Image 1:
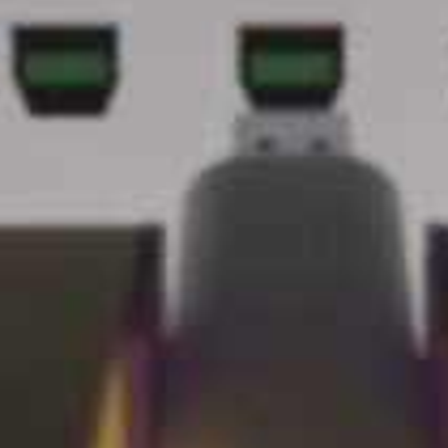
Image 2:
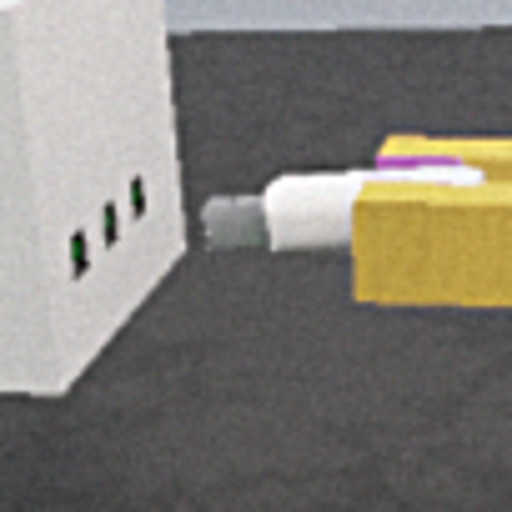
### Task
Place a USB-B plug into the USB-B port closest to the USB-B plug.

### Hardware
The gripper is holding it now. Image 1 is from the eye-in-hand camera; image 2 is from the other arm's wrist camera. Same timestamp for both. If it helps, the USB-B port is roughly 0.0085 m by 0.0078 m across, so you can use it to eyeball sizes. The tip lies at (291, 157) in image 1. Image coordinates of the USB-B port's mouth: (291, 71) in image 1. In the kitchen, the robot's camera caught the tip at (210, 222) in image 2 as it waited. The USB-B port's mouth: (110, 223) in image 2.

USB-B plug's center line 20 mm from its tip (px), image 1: (293, 293)
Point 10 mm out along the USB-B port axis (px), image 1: (291, 110)
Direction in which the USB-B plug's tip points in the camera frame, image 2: [-0.99, 0.05, 0.10]
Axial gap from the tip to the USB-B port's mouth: 19 mm
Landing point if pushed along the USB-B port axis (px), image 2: (109, 220)
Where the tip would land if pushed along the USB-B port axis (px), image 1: (291, 79)

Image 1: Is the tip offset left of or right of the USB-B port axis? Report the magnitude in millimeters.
0 mm

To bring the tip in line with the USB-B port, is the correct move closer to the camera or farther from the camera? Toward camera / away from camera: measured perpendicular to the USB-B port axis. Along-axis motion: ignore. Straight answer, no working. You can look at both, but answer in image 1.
Closer

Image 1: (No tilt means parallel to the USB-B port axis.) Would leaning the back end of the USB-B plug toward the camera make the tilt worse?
No

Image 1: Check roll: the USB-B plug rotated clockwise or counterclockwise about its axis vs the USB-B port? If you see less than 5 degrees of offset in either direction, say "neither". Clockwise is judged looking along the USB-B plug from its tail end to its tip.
neither

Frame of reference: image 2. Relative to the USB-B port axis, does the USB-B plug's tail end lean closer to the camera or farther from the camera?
Closer

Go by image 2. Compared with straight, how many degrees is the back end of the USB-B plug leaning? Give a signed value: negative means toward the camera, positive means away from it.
-2°
